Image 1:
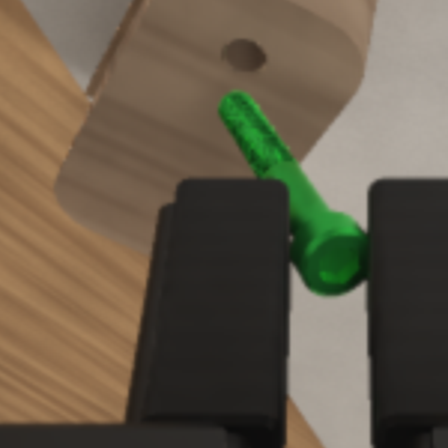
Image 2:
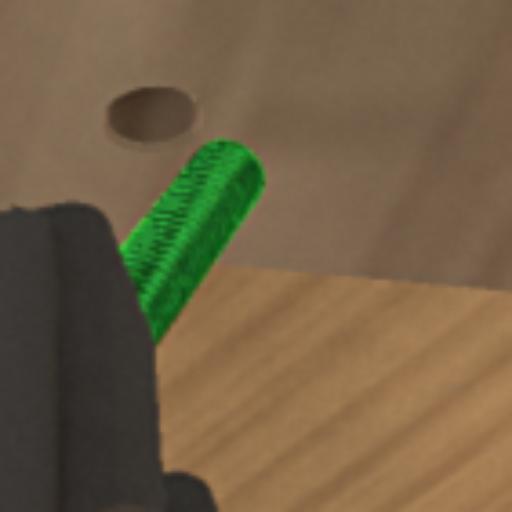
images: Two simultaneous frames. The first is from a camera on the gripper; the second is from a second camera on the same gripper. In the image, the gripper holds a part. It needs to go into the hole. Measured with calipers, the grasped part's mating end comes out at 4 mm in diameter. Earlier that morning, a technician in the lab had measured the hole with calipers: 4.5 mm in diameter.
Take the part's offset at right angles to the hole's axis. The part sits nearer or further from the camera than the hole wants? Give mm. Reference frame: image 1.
Further, 3.4 mm.
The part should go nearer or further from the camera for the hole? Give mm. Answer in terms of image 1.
Nearer, 3.4 mm.
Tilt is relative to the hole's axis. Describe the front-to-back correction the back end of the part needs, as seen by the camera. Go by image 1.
Leaning away from the camera
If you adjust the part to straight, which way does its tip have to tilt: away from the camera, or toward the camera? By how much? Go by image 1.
Toward the camera, 28 degrees
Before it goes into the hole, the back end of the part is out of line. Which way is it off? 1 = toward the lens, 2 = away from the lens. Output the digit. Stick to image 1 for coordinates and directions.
1
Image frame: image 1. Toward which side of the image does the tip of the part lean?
Left
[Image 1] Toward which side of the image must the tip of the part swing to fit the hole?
Right
